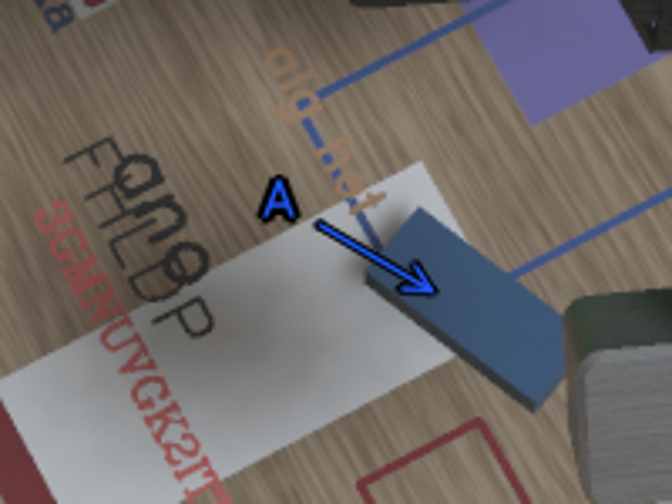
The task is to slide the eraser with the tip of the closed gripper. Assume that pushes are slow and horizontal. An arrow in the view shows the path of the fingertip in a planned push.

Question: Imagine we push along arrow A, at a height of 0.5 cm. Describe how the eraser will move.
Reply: It slides along with almost no turn.
